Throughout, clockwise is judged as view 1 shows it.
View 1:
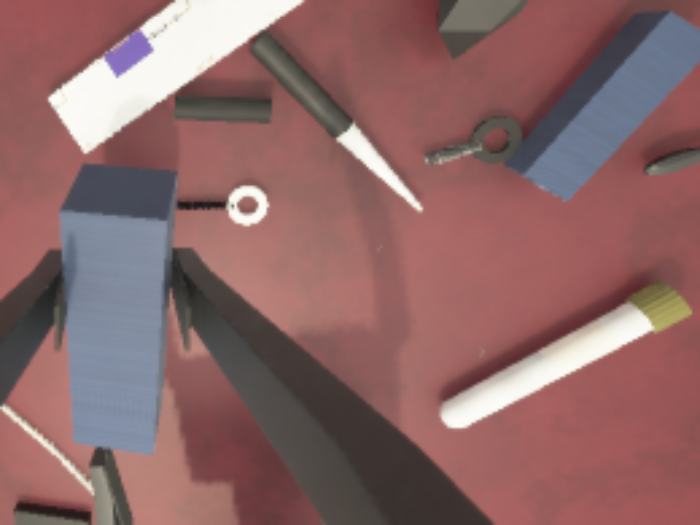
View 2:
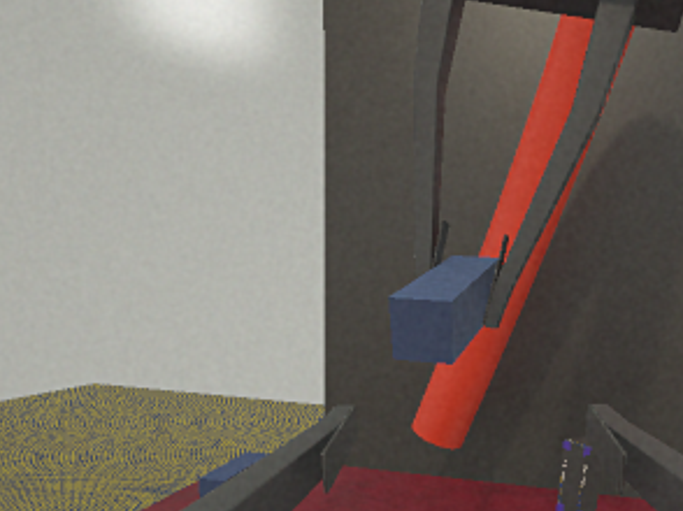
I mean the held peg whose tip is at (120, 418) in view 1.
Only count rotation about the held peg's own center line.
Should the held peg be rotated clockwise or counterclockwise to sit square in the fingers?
counterclockwise
